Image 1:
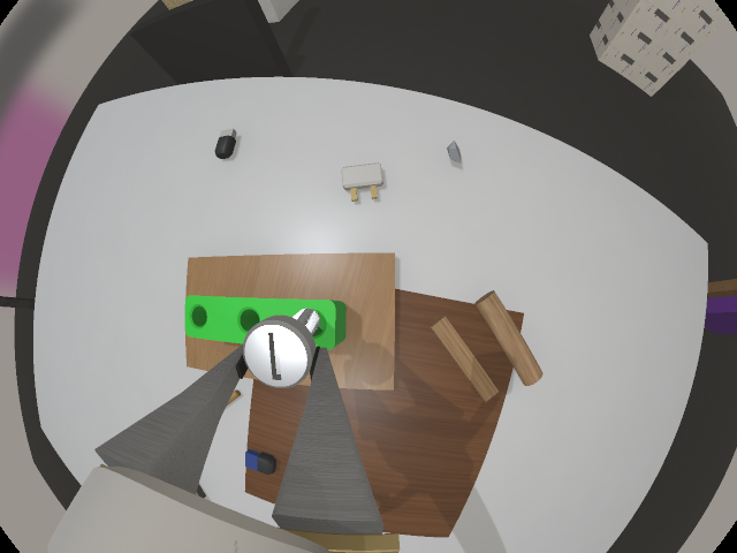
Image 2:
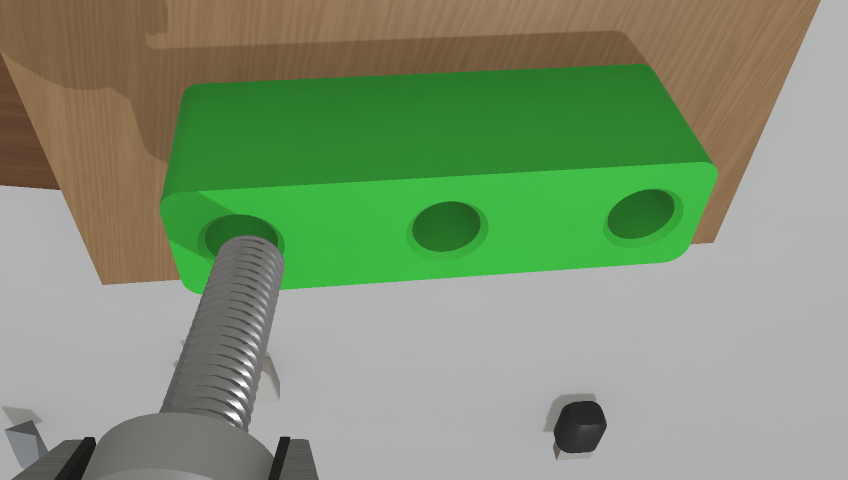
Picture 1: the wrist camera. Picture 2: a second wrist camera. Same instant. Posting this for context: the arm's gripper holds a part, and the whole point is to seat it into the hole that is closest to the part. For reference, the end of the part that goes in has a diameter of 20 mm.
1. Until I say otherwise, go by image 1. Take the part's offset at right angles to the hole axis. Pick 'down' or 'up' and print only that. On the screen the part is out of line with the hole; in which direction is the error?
up
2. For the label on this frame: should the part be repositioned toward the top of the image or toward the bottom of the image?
Bottom
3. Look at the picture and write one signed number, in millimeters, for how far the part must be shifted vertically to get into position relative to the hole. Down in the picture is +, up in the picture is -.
+4 mm
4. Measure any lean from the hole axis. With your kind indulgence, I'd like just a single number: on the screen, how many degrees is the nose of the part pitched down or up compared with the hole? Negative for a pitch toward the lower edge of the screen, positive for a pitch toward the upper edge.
+11°
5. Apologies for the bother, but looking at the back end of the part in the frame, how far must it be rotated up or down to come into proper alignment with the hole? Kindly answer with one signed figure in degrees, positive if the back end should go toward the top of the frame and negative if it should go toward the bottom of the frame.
+11°
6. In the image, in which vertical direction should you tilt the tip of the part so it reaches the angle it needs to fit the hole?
Down
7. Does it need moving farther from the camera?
No.
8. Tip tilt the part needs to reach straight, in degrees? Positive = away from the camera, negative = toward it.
-4°
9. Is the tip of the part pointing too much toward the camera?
No
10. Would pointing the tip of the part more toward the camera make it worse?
No
